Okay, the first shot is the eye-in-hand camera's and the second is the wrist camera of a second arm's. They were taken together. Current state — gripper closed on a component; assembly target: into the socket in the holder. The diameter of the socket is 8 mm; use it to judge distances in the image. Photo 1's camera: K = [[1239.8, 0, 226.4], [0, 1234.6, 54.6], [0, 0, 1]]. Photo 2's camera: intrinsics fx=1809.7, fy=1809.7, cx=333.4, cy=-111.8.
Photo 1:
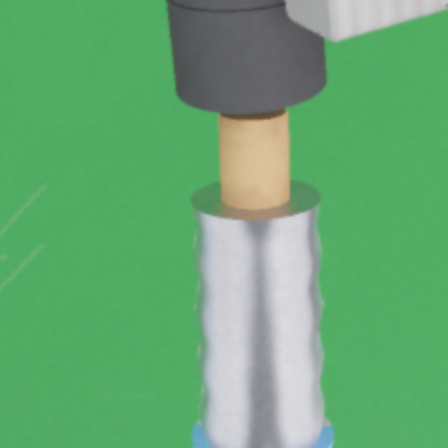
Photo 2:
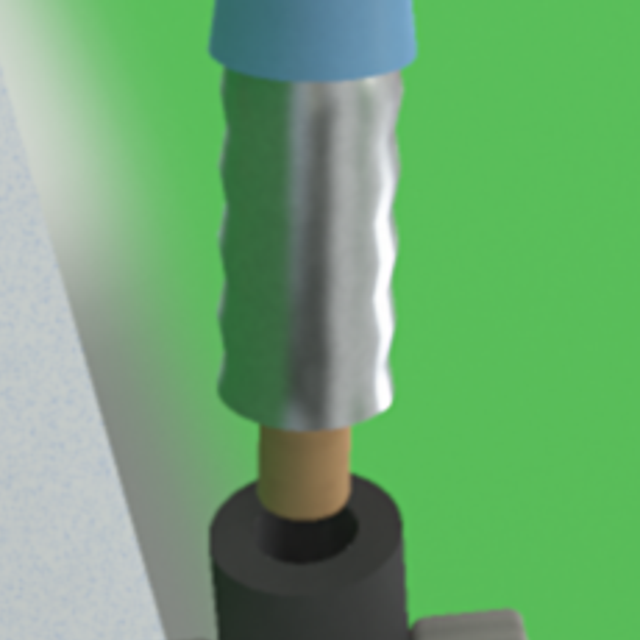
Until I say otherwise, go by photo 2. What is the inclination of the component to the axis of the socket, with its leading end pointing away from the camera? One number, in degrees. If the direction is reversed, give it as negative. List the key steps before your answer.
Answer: If it were straight, the component would be seen about 53° from end-on
It's seen about 59° from end-on
Its rear end leans 59 - 53 = 6° away from the camera, so its leading end points toward the camera
So: -6
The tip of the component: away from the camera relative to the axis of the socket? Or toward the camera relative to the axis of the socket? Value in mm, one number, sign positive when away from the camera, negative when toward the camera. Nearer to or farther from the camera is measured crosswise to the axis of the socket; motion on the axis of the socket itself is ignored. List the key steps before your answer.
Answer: Photo 2: leading end at x=302, y=495, socket at x=305, y=528
Photo 1: leading end at x=252, y=111, socket at x=251, y=84
Let g be the gap along the axis, d the offset away from photo 2's camera, and s the offset to the right in photo 2
s ≈ 0.0 mm
In photo 2 it looks 2.4 mm out along the axis: 0.79 g + 0.61 d = 2.4
In photo 1 it looks -0.1 mm across the axis (right is positive): -0.9 d + 0.44 s = -0.1
Solving: g = 3.0 mm, d = 0.1 mm
So: +0.1
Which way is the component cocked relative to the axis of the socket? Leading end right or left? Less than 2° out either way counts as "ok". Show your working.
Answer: Leading end at x=302, y=495
30 mm back along its center line: x=310, y=125
If it were straight, that would be at x=275, y=143
The difference has a component of 36.4 px right
At about 13.82 px/mm, that's 36.4 / 13.82 = 2.6 mm
Its rear end leans asin(2.6 / 30) = 5° that way, so its leading end points left
So: left
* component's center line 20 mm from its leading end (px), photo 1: x=258, y=295
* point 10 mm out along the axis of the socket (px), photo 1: x=258, y=174
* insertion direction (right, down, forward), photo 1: [-0.08, -0.94, -0.34]
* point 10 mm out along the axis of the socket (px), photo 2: x=296, y=417
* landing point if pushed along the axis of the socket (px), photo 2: x=305, y=527
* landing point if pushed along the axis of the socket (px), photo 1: x=250, y=84
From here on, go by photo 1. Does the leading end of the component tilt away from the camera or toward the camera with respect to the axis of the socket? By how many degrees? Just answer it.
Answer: 7° away
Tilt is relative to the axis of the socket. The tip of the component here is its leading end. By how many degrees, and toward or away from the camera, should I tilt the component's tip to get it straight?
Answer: 7 degrees, toward the camera.
